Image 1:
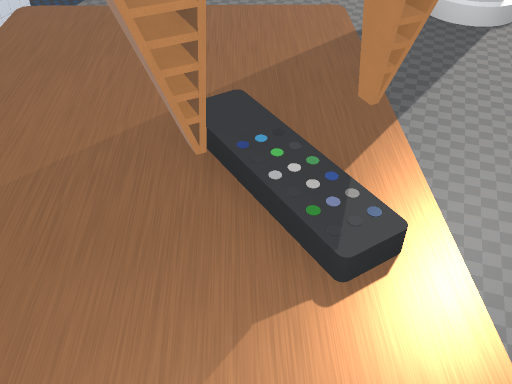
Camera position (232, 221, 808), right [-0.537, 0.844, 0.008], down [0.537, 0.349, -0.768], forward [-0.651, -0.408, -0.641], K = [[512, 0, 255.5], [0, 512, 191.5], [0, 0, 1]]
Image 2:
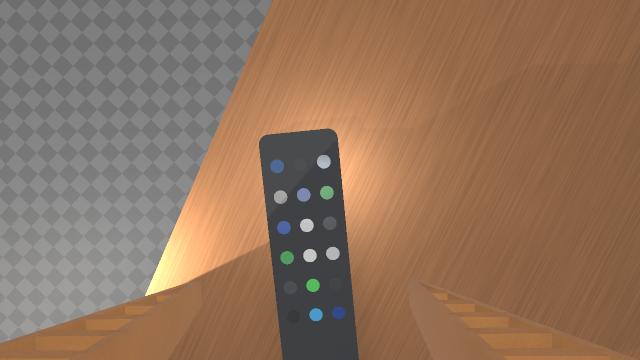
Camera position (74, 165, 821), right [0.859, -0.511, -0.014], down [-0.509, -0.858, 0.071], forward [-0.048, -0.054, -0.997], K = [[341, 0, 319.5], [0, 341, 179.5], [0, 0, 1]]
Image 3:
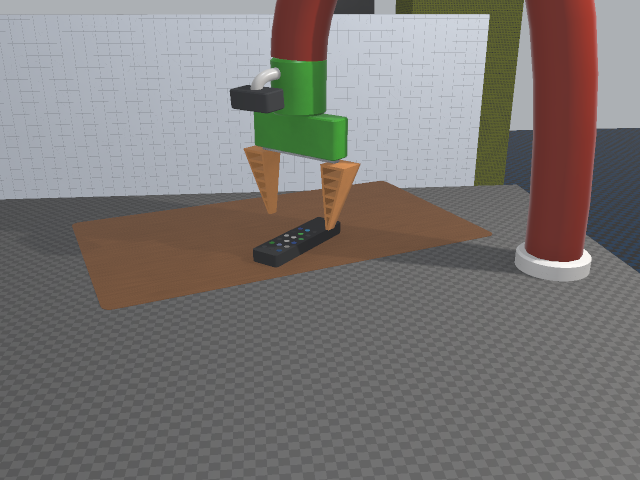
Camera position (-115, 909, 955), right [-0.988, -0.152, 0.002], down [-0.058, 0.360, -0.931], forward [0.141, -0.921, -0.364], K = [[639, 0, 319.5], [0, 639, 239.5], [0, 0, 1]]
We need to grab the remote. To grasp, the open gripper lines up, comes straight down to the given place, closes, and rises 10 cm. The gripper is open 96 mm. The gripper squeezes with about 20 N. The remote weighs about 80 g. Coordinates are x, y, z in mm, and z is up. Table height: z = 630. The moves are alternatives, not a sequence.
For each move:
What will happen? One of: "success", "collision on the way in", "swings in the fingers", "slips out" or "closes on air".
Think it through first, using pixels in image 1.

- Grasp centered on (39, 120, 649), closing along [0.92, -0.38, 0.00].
Open fingertips: (210, 192) and (355, 130)
Their height above the table: 19 mm
Way in: clear.
Between the pads: nothing. They close 2 mm short of it.
Answer: closes on air

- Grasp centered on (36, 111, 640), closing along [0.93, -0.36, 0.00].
Open fingertips: (202, 196) and (341, 135)
Their height above the table: 10 mm
Way in: clear.
The fingers overlap it by 6 mm from their tips.
Width at the pads: 40 mm
Once gripped, the pads press on it head-on.
Weight: about 80 g
Center of mass: (280, 168), 3 mm horizontally from the middle of where it's gripped
The pads can hold that.
Answer: success

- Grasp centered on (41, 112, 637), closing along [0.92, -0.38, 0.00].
Open fingertips: (195, 207) and (338, 145)
Their height above the table: 7 mm
Way in: clear.
The fingers overlap it by 9 mm from their tips.
Width at the pads: 40 mm
Once gripped, the pads press on it head-on.
Weight: about 80 g
Center of mass: (280, 168), 0 mm horizontally from the middle of where it's gripped
The pads can hold that.
Answer: success

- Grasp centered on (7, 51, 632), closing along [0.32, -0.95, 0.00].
Open fingertips: (148, 111) and (292, 131)
Their height above the table: 2 mm
Way in: clear.
The fingers overlap it by 14 mm from their tips.
They meet a corner or a slope.
That's too steep for friction to hold.
Answer: slips out

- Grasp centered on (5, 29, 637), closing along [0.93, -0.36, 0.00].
Open fingertips: (124, 126) and (251, 82)
Their height above the table: 7 mm
Way in: clear.
Between the pads: nothing. They close 7 mm to the side of it.
Answer: closes on air
